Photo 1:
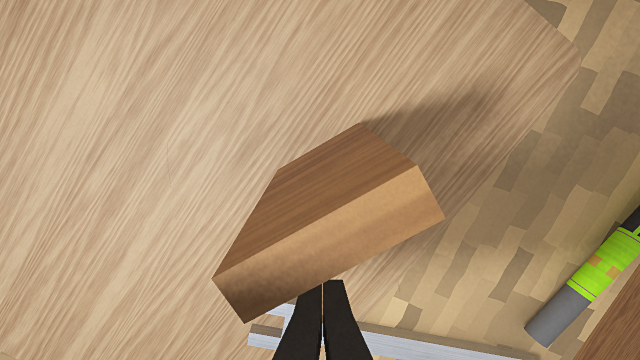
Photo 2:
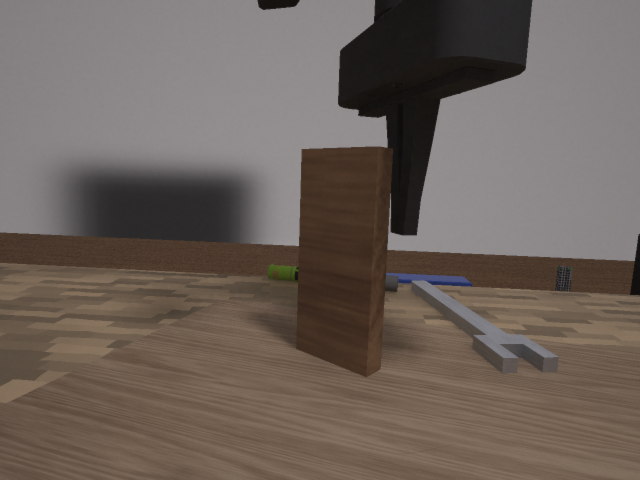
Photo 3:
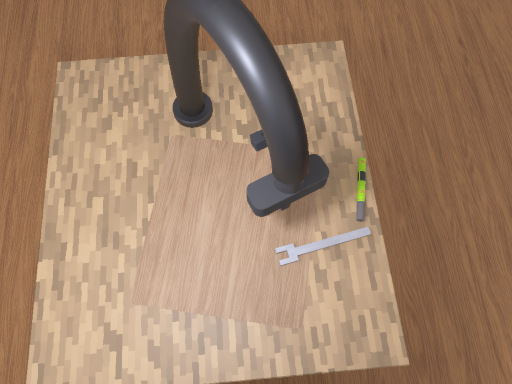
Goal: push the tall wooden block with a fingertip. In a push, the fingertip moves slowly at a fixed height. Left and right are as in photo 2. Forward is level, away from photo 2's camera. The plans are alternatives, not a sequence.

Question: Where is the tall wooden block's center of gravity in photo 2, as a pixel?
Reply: (340, 257)

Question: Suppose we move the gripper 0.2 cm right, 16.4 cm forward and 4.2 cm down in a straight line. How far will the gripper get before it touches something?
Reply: All the way

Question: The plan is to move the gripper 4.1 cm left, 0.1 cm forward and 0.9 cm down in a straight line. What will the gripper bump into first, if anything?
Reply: The tall wooden block

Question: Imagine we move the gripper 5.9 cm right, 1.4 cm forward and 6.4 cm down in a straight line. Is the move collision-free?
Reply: Yes

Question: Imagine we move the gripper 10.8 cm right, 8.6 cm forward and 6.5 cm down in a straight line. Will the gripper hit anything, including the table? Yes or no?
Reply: No
